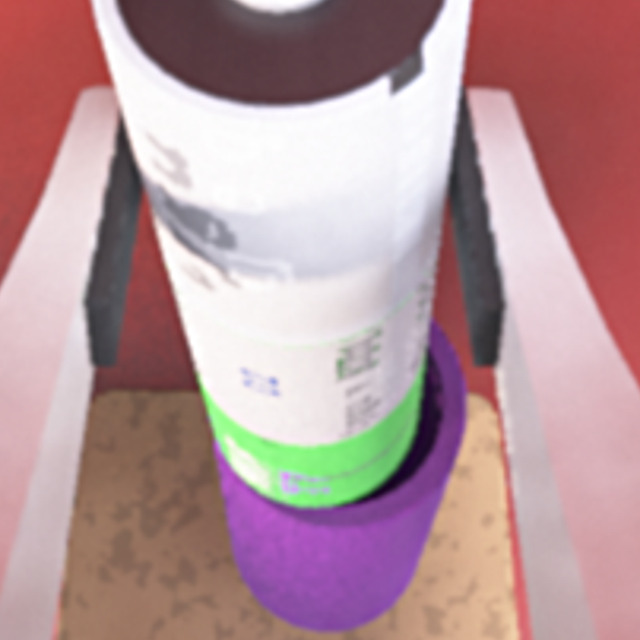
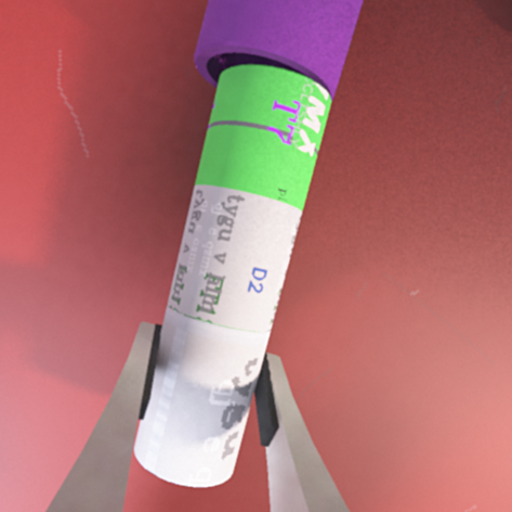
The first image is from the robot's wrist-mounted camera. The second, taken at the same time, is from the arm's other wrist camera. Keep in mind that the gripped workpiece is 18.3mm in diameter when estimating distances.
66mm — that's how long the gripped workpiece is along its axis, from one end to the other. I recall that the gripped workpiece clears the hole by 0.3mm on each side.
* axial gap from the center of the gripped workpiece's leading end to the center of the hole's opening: 0 mm
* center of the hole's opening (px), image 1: [339, 396]
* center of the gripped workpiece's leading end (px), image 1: [314, 400]
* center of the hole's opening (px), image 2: [262, 83]
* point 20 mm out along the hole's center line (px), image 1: [347, 311]
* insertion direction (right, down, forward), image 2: [0.27, -0.95, -0.13]
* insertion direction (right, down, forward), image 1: [-0.01, 0.58, 0.81]
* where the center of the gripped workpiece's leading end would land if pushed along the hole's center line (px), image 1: [314, 401]
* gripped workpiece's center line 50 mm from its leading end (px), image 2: [203, 380]
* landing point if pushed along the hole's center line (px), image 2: [276, 86]
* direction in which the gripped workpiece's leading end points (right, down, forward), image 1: [0.03, 0.59, 0.81]
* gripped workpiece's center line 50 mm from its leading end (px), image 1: [293, 117]
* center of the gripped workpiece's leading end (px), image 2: [275, 89]
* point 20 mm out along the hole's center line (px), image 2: [228, 204]
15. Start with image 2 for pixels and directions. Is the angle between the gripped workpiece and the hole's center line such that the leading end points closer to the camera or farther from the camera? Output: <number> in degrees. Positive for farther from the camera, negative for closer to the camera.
-1
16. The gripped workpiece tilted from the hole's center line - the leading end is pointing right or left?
left
